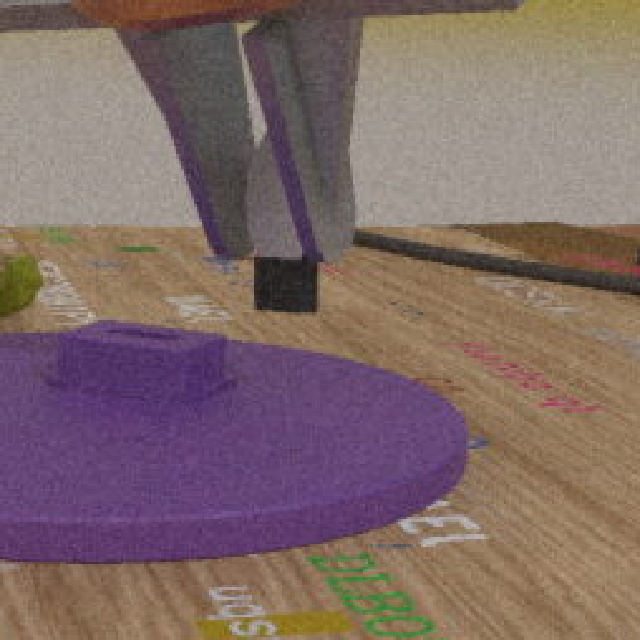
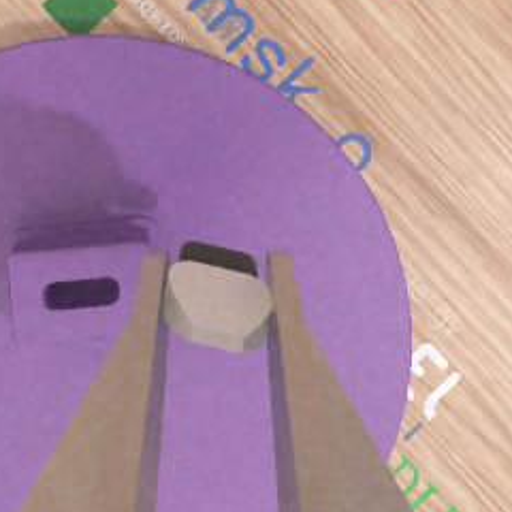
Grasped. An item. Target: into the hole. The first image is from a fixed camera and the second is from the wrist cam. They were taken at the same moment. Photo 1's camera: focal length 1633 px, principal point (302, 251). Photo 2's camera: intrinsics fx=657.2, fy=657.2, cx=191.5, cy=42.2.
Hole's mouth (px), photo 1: (143, 334)
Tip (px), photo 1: (286, 311)
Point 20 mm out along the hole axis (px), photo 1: (146, 235)
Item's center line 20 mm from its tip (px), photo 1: (286, 209)
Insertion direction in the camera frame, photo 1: [-0.04, 0.99, 0.15]
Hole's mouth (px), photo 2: (81, 294)
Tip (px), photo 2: (217, 258)
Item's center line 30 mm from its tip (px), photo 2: (217, 321)
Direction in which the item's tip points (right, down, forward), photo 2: [0.04, 0.02, 1.00]
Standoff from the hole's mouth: 0.0066 m
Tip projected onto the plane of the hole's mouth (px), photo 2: (215, 246)
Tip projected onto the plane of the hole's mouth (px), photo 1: (284, 344)
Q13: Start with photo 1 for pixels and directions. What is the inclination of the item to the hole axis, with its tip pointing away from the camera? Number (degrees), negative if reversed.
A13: -4.9
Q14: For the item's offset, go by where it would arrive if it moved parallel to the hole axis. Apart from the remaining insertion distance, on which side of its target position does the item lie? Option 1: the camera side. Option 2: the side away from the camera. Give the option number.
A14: 1
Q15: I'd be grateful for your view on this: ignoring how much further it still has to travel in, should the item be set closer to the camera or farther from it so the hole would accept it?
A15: farther
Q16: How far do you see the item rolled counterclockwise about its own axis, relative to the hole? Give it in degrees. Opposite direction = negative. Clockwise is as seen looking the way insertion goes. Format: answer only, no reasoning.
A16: -17.1
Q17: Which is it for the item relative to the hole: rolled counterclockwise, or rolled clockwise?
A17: Clockwise
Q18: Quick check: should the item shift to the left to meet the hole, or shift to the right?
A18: It should shift to the left.
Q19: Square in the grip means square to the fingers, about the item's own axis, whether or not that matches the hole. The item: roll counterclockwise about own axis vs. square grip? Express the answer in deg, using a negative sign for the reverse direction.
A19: -12.1
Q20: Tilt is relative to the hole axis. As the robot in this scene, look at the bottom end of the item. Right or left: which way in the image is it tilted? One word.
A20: right
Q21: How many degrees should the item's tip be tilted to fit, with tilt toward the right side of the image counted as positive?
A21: -2.1°
